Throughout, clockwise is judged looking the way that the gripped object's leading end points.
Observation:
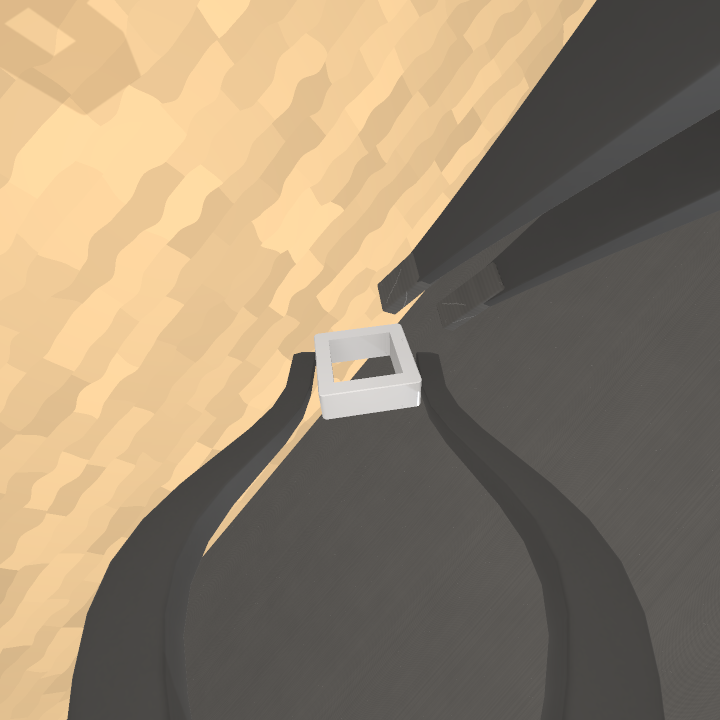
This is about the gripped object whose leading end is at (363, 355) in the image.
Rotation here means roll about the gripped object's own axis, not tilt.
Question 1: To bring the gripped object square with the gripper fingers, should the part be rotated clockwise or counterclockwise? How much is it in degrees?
counterclockwise, 8.5°
